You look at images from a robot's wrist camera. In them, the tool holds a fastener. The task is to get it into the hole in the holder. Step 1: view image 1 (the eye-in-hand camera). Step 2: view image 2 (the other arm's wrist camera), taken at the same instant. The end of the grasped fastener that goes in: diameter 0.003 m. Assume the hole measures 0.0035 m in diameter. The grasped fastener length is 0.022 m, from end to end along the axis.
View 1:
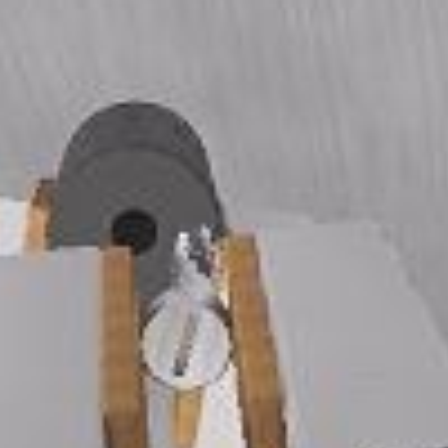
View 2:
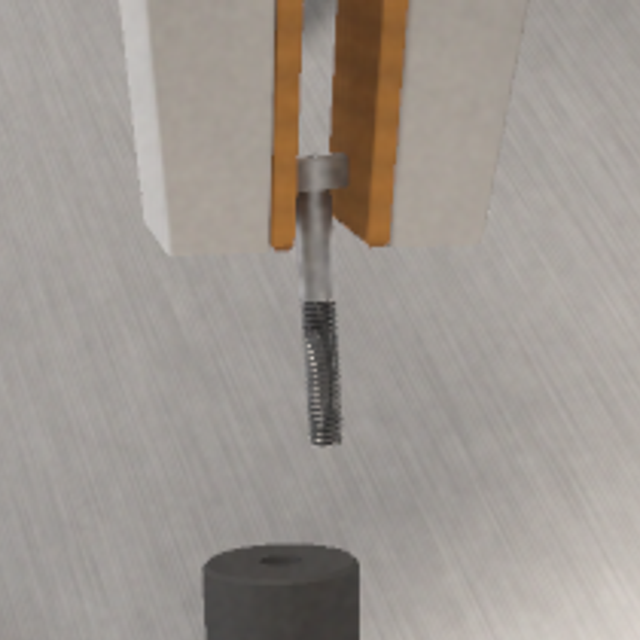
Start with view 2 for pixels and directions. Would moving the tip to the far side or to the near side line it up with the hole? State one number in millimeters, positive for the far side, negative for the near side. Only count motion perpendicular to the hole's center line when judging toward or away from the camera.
-1.6
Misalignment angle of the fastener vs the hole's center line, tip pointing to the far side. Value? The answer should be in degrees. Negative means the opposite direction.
5
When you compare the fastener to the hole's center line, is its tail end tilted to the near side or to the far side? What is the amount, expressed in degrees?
near side, 5 degrees
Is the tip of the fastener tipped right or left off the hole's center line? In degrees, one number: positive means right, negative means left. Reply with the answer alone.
2
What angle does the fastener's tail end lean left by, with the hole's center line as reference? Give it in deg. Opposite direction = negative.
2
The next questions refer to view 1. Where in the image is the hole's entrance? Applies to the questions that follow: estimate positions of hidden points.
(134,231)
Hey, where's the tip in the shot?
(195,244)
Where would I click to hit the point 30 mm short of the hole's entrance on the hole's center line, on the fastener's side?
(132,328)
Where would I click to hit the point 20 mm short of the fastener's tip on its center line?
(186,336)
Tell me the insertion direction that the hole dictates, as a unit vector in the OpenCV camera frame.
[0.00, -0.18, 0.98]
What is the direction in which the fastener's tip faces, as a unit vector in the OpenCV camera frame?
[0.06, -0.26, 0.96]
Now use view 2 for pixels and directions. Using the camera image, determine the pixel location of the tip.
(326,443)
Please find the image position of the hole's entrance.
(280,560)
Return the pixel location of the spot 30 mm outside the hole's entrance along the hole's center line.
(267,170)
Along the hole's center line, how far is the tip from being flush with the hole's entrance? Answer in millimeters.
9.3 mm
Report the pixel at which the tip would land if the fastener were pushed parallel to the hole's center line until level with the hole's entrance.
(328,554)
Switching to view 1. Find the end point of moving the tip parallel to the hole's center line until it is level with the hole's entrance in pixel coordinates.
(192,220)
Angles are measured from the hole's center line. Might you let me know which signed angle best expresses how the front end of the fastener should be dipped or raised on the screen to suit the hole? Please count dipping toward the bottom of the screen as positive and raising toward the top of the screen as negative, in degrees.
+5°
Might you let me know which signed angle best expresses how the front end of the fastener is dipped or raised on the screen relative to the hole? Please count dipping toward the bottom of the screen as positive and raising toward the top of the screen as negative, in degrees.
-5°
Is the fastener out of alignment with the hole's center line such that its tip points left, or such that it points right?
right
